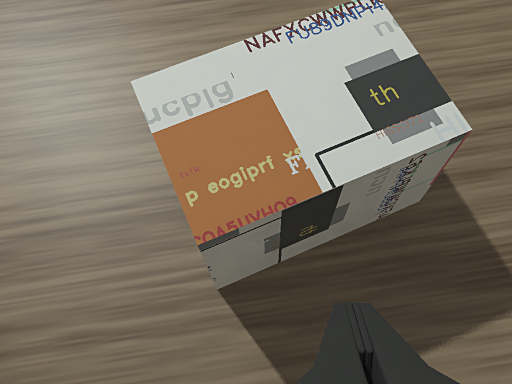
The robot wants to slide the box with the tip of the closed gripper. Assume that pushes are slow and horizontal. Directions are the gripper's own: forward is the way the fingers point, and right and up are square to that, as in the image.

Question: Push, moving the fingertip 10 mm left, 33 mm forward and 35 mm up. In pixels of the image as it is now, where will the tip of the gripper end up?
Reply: [306, 165]

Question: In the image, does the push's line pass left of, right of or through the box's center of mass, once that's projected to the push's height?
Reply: Through it

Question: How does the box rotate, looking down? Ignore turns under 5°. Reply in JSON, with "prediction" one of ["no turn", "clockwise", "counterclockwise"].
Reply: {"prediction": "no turn"}
